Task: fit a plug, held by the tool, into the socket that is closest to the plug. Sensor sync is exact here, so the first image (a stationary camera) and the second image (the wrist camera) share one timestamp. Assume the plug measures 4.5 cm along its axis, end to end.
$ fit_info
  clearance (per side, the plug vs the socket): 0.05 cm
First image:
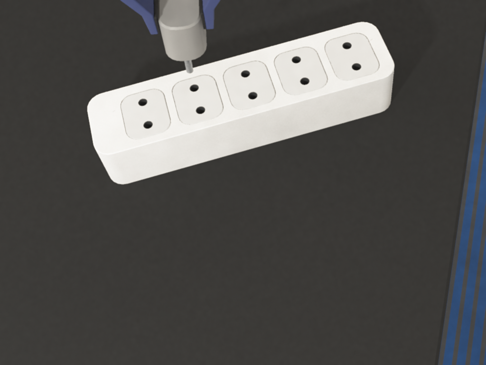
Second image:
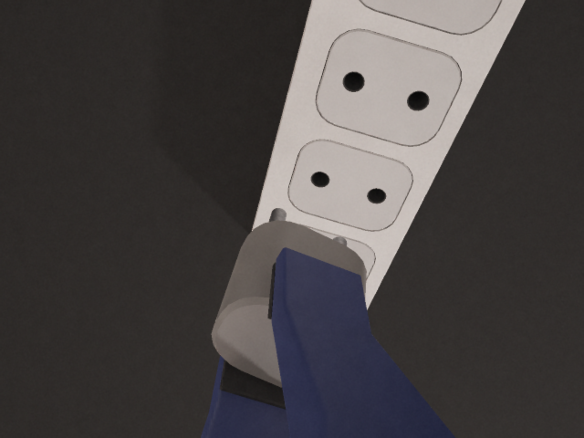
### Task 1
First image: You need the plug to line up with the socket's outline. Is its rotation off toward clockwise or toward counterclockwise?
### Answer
It's off toward clockwise.
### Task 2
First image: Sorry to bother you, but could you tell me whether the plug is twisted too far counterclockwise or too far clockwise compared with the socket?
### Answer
Clockwise
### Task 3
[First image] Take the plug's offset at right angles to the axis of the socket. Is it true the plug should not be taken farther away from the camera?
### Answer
Yes
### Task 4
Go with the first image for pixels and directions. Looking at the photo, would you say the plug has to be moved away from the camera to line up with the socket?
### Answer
No
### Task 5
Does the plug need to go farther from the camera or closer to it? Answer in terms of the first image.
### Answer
Closer to the camera, by 10.0 mm.
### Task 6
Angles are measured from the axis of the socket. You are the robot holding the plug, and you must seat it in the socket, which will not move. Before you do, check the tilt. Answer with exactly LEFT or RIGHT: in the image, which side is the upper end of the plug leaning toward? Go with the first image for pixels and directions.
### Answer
RIGHT
